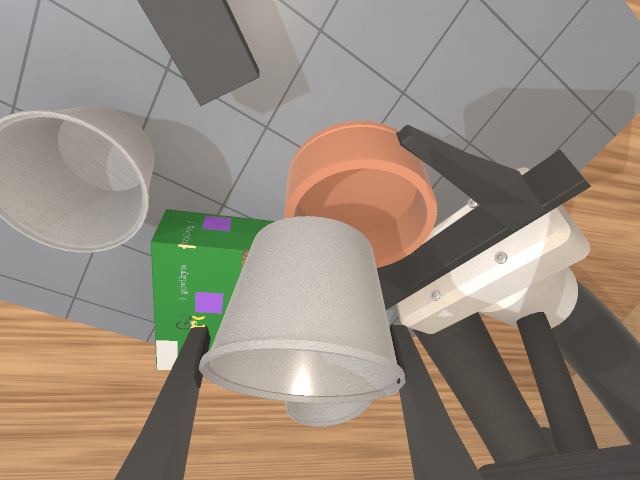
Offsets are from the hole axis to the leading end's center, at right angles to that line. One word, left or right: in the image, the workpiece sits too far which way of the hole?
left
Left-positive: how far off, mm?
17.1 mm
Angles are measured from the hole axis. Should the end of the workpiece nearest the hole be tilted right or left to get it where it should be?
left
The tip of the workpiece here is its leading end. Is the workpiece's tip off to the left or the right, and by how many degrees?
The right, 4°
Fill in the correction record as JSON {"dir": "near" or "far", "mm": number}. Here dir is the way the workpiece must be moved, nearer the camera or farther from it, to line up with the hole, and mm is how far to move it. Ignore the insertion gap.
{"dir": "near", "mm": 8.2}
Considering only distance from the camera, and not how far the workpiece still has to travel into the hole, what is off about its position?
It is too far from the camera
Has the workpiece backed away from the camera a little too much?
Yes
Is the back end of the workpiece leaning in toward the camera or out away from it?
away
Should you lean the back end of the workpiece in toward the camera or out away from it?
toward
